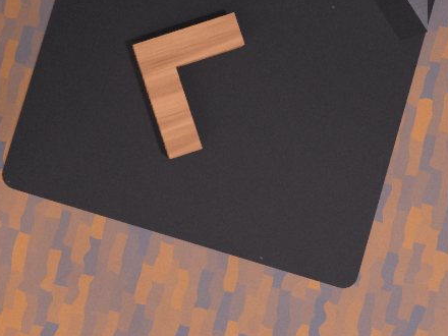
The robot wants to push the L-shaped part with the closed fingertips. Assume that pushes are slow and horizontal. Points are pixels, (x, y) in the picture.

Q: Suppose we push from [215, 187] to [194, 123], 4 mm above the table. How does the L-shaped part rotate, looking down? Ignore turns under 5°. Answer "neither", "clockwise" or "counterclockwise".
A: neither
